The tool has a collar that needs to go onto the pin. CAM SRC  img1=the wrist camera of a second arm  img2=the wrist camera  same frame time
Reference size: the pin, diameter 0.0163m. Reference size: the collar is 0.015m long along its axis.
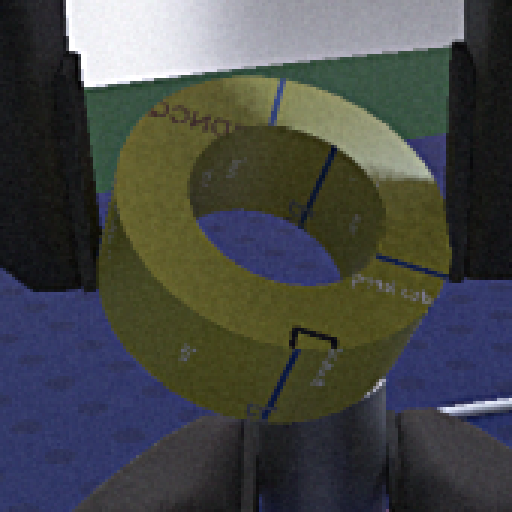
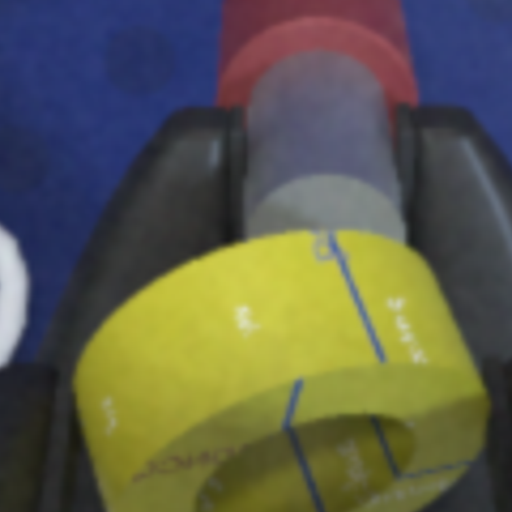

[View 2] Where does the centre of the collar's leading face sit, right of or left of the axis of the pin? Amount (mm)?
Left, 6.8 mm
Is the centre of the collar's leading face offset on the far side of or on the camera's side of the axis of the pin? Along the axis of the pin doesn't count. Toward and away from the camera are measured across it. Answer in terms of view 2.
Far side
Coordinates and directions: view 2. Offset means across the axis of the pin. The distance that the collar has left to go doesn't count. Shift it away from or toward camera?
Toward
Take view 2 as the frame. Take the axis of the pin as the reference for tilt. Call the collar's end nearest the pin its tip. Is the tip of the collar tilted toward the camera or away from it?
toward
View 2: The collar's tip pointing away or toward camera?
toward
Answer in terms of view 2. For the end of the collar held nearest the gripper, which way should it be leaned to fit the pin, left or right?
left
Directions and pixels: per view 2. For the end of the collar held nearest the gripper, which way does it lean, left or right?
right
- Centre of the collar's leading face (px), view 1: [255, 283]
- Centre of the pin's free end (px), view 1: [318, 368]
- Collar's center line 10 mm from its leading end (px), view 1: [277, 228]
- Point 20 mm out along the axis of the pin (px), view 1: [314, 220]
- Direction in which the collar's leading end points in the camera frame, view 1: [-0.31, 0.60, 0.74]
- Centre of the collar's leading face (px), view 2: [257, 348]
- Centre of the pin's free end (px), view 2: [325, 245]
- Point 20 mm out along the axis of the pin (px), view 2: [332, 360]
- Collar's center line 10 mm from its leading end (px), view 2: [290, 437]
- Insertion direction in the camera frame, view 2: [-0.04, -0.45, 0.89]
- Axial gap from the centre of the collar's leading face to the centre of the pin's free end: 13.8 mm
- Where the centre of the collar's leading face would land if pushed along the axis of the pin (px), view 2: [258, 271]
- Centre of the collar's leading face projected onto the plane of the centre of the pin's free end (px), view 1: [261, 384]
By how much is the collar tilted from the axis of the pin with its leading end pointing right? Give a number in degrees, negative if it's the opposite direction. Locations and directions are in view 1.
-16.4
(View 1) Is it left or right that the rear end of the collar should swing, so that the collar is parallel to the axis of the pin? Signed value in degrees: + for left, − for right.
+16.4
